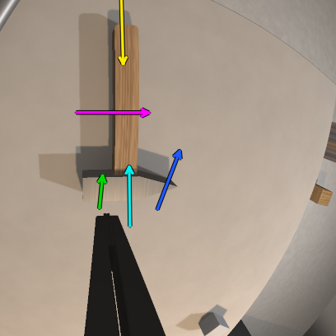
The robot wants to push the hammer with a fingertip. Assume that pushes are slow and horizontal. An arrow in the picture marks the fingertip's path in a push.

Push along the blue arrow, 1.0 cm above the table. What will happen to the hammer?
It slides, and turns counterclockwise by about 20° (seen from above).

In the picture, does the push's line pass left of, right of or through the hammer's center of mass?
Right of it

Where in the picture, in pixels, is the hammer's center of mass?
(121, 177)

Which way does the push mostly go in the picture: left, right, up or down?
up
